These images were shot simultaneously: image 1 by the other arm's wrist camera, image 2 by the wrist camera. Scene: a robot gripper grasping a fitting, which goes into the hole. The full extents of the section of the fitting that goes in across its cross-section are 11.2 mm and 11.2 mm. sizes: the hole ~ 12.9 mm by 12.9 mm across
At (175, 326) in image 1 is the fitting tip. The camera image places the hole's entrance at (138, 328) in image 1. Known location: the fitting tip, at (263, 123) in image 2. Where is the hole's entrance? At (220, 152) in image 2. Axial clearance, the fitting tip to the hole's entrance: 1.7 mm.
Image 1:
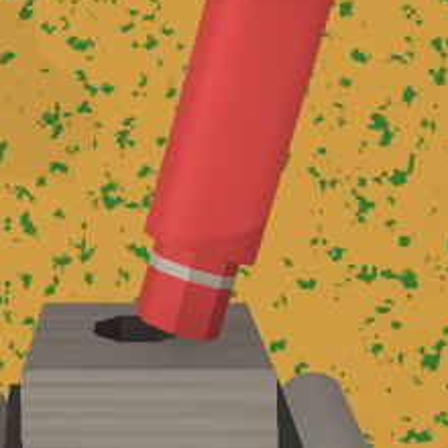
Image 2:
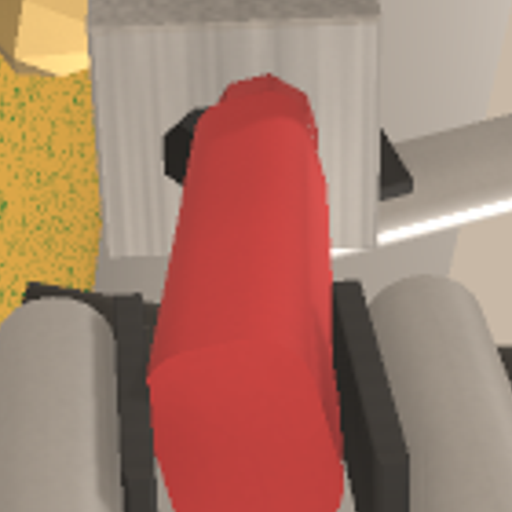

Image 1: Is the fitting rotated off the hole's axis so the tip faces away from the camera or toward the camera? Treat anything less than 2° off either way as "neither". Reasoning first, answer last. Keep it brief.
If it were straight, the fitting would be seen about 73° from end-on
It's seen about 79° from end-on
Its back end leans 79 - 73 = 6° away from the camera, so its tip points toward the camera
Final answer: toward

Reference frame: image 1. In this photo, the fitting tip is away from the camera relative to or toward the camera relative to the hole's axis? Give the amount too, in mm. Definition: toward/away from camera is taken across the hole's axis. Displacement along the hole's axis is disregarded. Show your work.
Image 1: tip at (175, 326), hole at (138, 328)
Image 2: tip at (263, 123), hole at (220, 152)
Let g be the gap along the axis, d the offset away from image 1's camera, and s the offset to the right in image 1
s ≈ 5.2 mm
In image 1 it looks 0.2 mm out along the axis: 0.95 g + 0.3 d - 0.01 s = 0.2
In image 2 it looks 4.9 mm across the axis (right is positive): -1.0 d + 0.05 s = 4.9
Solving: g = 1.7 mm, d = -4.6 mm
Final answer: toward, 4.6 mm
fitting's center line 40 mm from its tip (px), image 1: (254, 49)
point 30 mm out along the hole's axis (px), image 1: (135, 121)
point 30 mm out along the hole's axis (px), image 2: (235, 349)
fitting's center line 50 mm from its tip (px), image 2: (249, 346)
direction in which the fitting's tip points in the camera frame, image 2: [0.12, -0.20, 0.97]
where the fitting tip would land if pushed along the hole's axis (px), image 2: (262, 114)
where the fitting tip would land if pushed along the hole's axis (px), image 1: (176, 338)

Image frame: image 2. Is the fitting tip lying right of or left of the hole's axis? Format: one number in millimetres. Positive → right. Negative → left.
5.0
